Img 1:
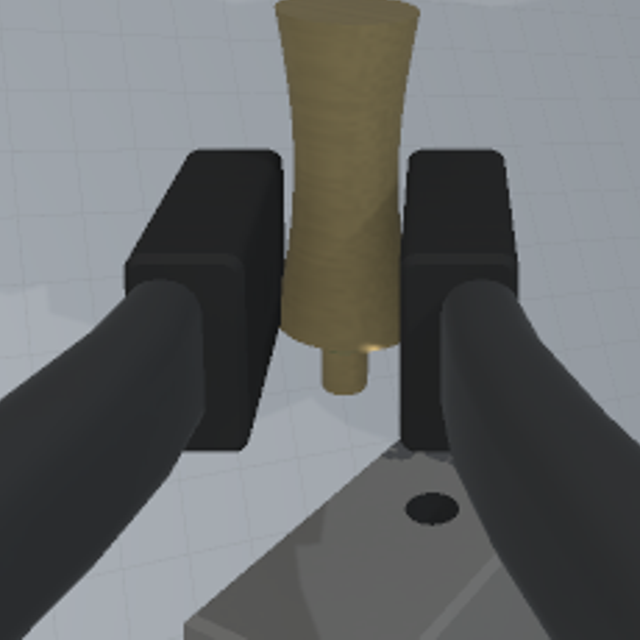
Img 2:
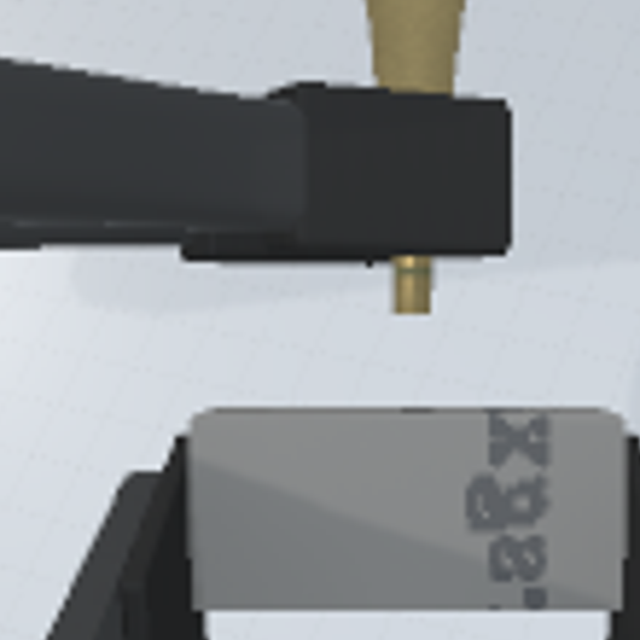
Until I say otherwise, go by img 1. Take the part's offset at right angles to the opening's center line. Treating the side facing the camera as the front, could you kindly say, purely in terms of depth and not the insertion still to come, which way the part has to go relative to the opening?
Toward the front
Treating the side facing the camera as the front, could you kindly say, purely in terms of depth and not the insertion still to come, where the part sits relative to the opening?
Behind it
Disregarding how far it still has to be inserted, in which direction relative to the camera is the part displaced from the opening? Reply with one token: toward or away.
away
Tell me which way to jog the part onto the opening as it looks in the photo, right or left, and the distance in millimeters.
Right, 6.5 millimeters
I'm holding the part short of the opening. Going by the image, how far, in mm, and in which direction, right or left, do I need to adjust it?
6.5 mm, right
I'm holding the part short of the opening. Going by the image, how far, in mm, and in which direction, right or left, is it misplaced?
6.5 mm, left
